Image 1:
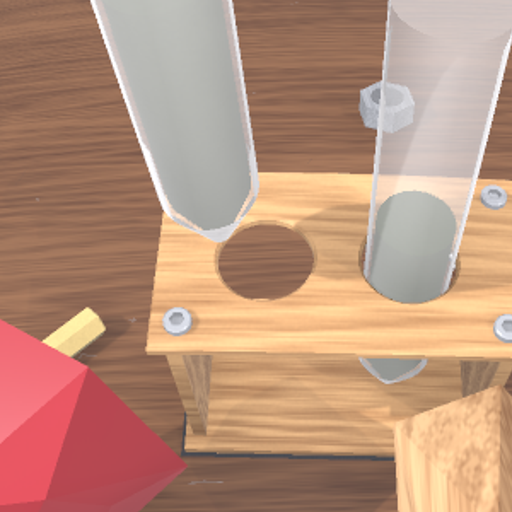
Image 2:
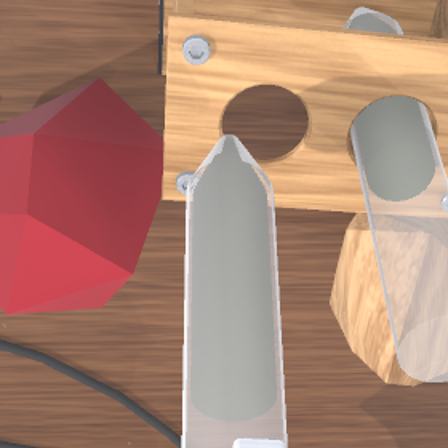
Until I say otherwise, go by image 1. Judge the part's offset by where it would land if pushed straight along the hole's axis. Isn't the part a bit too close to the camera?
No
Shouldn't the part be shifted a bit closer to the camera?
Yes
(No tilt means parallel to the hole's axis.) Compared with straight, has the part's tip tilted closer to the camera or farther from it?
Farther from the camera.
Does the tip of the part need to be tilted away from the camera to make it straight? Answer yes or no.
no
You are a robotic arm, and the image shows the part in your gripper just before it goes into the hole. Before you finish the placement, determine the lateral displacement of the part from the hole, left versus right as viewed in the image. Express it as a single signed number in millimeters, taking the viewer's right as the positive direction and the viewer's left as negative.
-7.8 mm
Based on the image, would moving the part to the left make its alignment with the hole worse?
Yes
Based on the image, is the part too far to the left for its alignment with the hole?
Yes
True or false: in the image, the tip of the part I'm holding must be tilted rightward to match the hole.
False
